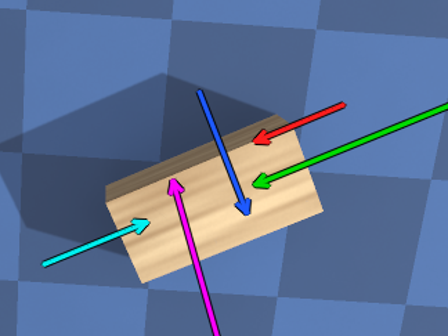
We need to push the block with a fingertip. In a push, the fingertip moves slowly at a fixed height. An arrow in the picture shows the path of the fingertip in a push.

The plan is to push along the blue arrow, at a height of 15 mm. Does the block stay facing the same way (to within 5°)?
No
